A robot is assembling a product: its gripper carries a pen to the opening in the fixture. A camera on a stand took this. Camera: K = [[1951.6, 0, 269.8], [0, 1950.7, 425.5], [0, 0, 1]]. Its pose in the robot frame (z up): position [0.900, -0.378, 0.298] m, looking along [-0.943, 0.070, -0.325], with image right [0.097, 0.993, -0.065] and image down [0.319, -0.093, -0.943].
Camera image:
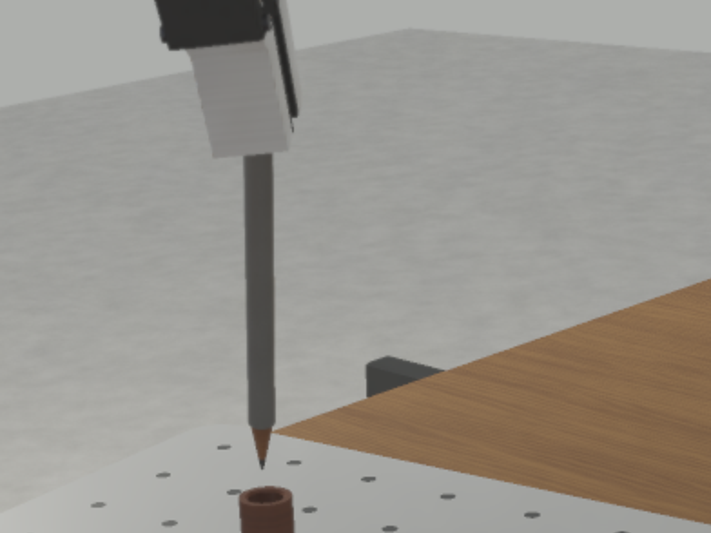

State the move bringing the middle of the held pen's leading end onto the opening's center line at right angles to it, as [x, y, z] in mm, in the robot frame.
[5.9, 0.0, 0.0]

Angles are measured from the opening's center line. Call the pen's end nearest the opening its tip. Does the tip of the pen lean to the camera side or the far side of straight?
It leans to the far side, by 16°.

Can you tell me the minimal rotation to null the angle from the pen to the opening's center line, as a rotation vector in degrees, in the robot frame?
[2, -16, 0]

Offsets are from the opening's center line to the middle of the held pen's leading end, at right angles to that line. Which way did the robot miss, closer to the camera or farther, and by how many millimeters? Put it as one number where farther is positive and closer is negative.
+5.9 mm

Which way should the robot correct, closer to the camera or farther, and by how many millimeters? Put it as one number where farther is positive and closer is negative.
-5.9 mm

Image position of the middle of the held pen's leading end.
(262, 469)

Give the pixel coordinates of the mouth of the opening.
(265, 495)

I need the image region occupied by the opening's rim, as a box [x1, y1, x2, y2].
[247, 489, 283, 502]

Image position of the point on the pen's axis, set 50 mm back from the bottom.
(260, 329)

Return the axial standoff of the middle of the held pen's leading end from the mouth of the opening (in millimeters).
6.5 mm

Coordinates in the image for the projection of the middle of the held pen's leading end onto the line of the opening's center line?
(263, 475)

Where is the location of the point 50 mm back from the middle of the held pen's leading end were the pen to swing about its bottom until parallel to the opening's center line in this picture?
(251, 311)

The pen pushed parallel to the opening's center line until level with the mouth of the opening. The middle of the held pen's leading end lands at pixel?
(263, 489)

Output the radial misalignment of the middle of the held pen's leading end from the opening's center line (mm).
5.9 mm
